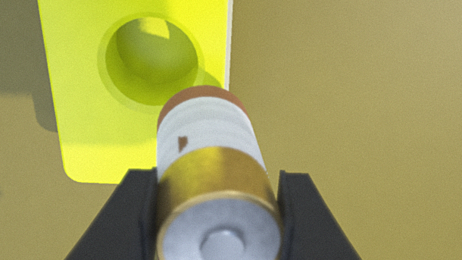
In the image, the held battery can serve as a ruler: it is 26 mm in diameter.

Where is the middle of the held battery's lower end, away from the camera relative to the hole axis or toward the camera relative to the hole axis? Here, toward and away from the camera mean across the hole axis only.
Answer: Away
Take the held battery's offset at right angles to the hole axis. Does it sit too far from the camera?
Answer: Yes.
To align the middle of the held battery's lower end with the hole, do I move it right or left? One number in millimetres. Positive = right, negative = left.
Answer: -17.7
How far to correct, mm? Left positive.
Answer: 17.7 mm
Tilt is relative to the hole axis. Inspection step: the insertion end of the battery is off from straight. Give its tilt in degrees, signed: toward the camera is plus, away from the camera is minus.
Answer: -2°
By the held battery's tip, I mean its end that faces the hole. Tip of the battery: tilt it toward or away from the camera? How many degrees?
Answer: Toward, 2°
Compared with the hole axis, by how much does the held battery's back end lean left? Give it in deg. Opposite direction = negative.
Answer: -6
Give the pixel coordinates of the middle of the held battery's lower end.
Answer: [203, 127]
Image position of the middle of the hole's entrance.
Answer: [151, 66]
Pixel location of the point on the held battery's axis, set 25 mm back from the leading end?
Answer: [211, 176]
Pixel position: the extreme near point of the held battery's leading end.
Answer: [213, 85]
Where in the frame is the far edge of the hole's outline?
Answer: [144, 107]
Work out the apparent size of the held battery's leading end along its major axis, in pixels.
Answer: 92
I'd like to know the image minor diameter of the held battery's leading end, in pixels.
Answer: 81
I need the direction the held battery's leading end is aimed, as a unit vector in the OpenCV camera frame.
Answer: [-0.10, -0.54, 0.84]
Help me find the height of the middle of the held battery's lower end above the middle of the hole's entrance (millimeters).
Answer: 11.0
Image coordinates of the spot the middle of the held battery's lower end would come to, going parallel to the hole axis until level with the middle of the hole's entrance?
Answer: [204, 109]
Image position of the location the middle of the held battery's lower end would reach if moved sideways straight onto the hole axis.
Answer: [145, 81]
